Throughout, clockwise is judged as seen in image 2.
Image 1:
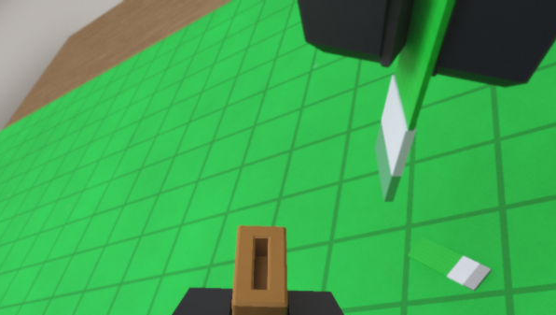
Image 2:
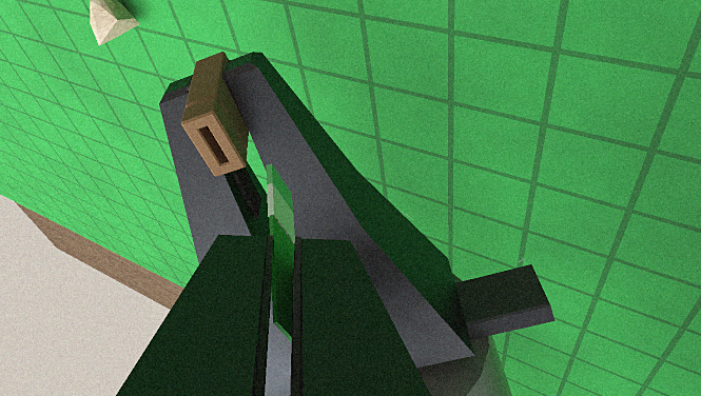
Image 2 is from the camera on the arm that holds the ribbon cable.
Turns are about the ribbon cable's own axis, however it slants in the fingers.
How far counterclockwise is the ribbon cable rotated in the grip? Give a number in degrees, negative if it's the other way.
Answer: 24
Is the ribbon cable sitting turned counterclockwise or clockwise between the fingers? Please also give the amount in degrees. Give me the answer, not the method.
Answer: counterclockwise, 24°
